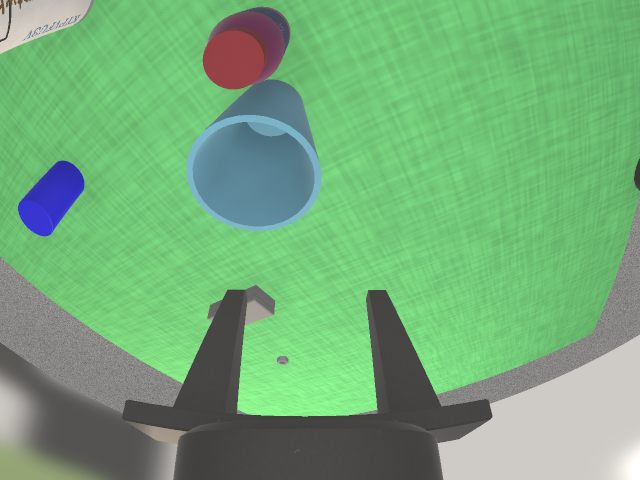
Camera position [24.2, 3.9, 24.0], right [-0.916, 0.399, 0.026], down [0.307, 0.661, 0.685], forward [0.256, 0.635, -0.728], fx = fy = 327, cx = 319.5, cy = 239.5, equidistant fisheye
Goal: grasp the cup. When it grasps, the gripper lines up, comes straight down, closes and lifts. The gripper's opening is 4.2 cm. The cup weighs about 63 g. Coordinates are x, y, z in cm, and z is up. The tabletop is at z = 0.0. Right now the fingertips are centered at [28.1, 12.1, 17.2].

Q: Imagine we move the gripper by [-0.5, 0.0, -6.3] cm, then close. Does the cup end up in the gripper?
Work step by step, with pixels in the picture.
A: Open fingertips: [272, 186] and [359, 187]
Their height above the table: 10.9 cm
Way in: clear.
Between the pads: nothing. They close 0.8 cm short of it.
Answer: No
